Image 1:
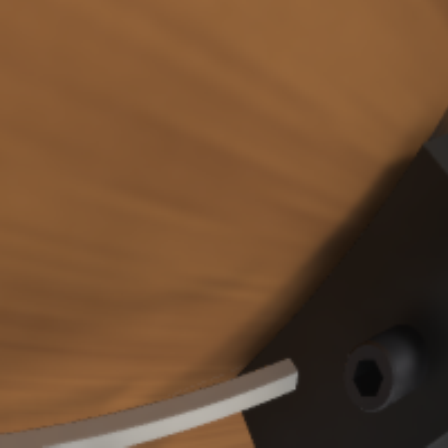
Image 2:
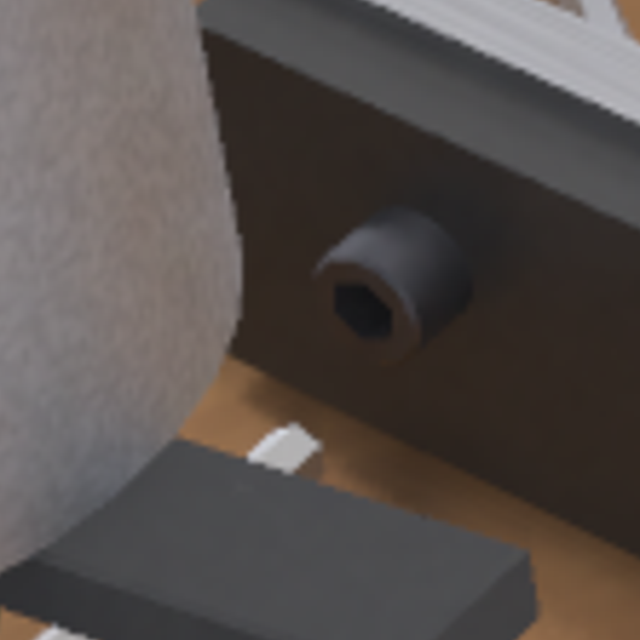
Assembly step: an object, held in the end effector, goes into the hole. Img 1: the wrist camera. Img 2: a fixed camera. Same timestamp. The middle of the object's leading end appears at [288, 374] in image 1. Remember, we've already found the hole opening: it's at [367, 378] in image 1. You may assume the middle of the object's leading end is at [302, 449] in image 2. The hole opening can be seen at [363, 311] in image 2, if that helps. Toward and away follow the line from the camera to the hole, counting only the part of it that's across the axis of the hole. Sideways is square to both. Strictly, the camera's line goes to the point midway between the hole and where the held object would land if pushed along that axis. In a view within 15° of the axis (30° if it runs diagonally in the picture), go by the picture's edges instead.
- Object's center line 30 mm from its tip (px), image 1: [57, 443]
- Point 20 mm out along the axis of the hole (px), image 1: [241, 435]
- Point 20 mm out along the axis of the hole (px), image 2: [192, 459]
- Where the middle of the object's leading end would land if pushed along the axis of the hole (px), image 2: [382, 379]
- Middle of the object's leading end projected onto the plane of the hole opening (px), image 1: [342, 350]
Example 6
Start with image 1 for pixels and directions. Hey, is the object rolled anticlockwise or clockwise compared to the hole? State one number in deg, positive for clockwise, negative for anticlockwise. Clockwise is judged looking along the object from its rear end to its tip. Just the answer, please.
-11
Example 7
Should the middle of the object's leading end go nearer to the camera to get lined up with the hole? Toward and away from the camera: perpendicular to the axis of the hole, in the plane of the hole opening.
Yes
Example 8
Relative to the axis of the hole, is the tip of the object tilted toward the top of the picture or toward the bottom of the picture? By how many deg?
0 degrees
